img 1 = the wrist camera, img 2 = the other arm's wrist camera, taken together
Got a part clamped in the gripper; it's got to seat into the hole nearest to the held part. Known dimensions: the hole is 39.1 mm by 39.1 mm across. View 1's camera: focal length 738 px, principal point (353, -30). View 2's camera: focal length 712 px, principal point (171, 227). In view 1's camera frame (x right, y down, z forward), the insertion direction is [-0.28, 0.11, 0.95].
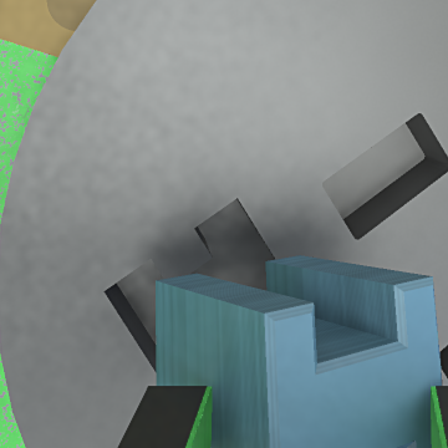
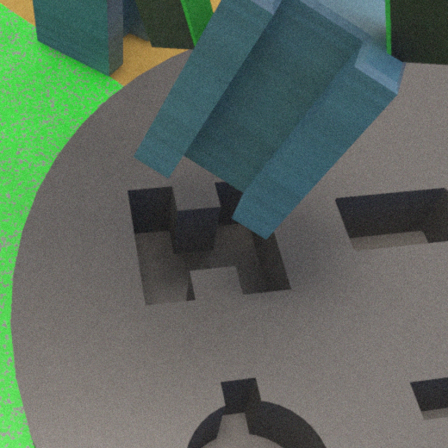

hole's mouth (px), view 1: (212, 306)
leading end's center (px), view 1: (232, 352)
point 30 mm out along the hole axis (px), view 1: (226, 350)
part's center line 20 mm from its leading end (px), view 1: (277, 371)
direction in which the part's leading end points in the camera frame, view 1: [-0.57, 0.22, 0.79]
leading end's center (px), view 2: (221, 156)
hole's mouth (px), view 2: (205, 237)
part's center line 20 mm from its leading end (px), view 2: (261, 99)
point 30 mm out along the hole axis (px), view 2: (216, 165)
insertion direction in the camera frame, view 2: [-0.05, 0.60, 0.80]
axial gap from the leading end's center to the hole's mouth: 33.2 mm
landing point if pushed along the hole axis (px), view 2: (209, 237)
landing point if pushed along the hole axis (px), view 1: (216, 303)
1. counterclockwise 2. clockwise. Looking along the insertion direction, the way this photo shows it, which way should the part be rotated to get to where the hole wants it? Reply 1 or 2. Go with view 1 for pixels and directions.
1
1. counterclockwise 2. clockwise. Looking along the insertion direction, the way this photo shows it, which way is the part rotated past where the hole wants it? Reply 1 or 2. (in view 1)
2
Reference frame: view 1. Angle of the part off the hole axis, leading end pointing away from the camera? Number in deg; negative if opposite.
1.1
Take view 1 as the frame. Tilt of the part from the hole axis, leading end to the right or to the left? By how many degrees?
20.1 deg left
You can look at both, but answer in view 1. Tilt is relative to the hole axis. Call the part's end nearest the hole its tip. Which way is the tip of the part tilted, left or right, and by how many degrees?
Left, 20.1 degrees
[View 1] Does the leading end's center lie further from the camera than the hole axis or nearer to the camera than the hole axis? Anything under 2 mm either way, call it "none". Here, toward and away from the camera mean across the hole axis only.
none
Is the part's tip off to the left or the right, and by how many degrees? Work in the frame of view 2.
The left, 20.0°
